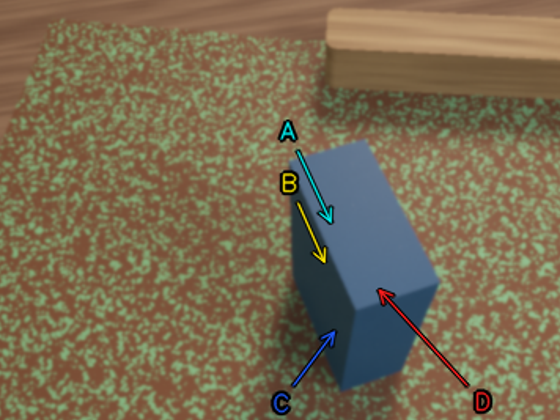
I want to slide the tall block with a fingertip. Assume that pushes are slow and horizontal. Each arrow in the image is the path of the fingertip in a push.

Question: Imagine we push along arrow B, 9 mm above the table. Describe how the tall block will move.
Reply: It slides along with almost no turn.
